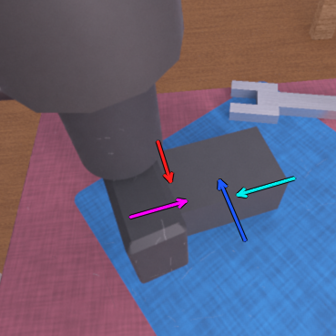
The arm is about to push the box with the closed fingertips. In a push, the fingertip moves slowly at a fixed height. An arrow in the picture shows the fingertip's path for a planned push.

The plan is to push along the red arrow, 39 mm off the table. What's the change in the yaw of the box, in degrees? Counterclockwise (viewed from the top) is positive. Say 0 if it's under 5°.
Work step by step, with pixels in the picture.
The push goes from (158, 141) to (170, 181).
In the picture, it goes mostly down.
The center of mass is at (215, 182). Projected to the push's height, it's at (215, 174).
The push's line passes left of the center of mass.
Pushing down, left of the center of mass, turns it counterclockwise.
Answer: 26
